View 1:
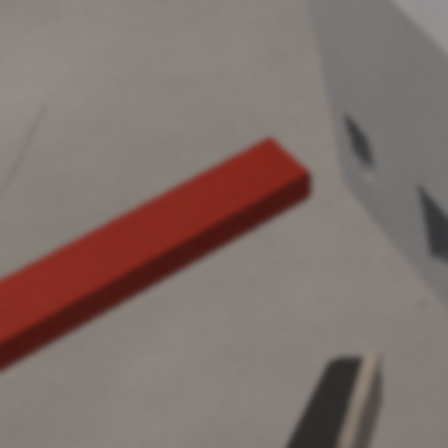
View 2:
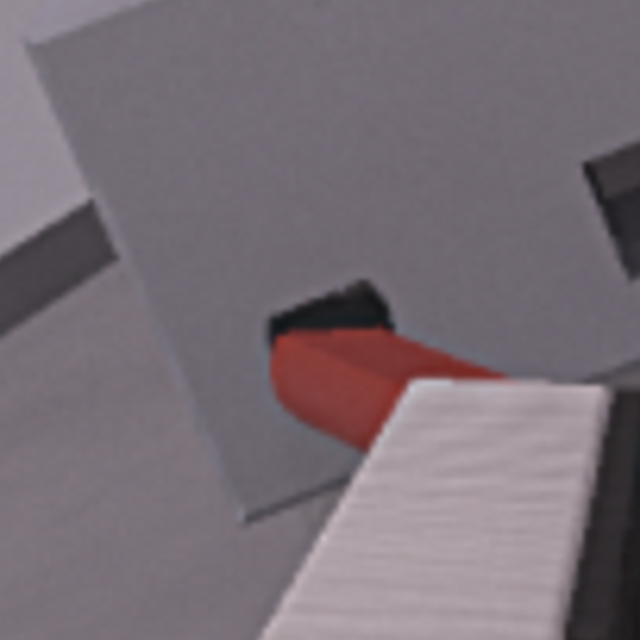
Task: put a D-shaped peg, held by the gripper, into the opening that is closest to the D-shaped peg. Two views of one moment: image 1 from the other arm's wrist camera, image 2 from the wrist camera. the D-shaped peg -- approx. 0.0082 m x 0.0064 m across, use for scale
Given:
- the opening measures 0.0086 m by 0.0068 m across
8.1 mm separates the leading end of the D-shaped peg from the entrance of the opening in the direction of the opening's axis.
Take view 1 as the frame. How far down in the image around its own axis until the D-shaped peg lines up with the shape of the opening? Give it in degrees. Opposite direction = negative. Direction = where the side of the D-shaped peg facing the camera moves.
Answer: -22.5

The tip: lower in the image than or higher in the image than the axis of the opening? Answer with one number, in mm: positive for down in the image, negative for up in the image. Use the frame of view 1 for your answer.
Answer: 0

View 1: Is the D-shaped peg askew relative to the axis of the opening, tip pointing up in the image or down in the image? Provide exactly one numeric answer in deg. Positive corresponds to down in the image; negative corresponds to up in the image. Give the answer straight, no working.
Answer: -10.3

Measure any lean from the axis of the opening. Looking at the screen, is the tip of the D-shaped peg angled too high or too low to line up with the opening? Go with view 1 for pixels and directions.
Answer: Too high

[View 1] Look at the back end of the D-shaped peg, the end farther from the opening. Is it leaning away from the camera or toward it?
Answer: Toward it

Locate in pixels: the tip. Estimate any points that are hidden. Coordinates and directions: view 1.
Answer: [290, 167]

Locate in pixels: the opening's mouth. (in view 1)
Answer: [359, 145]

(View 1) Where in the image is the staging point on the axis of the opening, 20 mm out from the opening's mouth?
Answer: [185, 198]

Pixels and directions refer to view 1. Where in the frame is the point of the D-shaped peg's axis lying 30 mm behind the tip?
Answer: [59, 293]

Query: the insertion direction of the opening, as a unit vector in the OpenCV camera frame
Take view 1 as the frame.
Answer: [0.88, -0.30, 0.36]

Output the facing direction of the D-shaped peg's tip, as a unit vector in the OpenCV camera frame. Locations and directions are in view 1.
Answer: [0.67, -0.44, 0.60]

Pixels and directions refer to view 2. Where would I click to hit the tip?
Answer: [328, 365]

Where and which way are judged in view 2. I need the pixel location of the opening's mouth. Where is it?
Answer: [331, 332]

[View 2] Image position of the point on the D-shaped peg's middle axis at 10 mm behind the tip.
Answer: [377, 387]

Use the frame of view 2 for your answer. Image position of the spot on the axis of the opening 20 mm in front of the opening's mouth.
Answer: [323, 415]

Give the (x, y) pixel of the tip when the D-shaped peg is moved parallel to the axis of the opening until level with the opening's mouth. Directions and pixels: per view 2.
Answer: [331, 333]

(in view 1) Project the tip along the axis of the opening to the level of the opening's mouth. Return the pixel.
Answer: [359, 146]

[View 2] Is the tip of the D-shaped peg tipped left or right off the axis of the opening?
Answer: left

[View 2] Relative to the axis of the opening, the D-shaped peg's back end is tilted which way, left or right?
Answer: right
